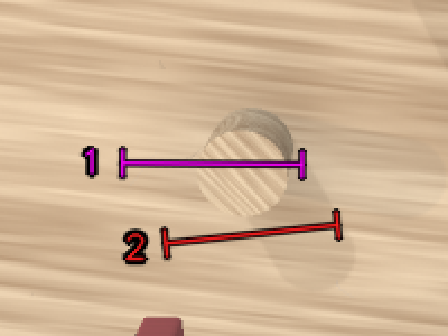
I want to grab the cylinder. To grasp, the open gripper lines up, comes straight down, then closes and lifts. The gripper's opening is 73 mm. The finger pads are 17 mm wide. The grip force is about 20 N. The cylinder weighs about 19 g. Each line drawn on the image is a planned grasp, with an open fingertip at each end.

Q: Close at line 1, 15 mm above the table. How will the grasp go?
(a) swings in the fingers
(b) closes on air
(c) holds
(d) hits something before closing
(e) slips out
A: c
